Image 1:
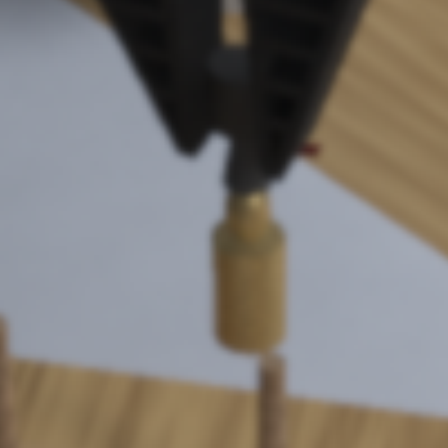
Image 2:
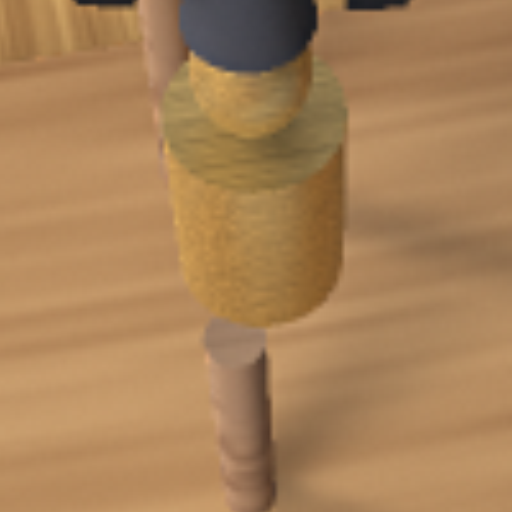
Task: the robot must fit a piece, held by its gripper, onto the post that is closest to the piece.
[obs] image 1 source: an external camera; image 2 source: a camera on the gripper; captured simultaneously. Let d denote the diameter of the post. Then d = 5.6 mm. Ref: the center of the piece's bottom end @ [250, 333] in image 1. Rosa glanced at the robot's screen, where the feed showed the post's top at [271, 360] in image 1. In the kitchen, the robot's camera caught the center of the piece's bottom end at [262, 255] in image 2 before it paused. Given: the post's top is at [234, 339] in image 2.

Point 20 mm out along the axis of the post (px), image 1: [270, 277]
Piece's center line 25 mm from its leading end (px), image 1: [248, 226]
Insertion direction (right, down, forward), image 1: [-0.02, 0.71, 0.71]
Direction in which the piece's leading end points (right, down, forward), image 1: [-0.02, 0.71, 0.71]
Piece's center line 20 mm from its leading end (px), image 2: [254, 132]
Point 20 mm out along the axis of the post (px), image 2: [224, 231]
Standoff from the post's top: 8.6 mm
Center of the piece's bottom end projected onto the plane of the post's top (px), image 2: [264, 300]
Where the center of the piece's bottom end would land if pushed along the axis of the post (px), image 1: [250, 368]
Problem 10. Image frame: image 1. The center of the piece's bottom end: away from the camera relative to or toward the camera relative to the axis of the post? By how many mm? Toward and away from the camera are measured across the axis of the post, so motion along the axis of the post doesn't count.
Toward, 2.4 mm
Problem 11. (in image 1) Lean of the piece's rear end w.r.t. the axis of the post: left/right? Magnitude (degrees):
0 deg
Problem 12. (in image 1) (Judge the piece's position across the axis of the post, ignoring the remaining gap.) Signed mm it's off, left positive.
4.0 mm
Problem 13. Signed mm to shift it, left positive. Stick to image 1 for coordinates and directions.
-4.0 mm
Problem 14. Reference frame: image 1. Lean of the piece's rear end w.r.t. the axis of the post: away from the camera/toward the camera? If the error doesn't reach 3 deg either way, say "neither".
neither
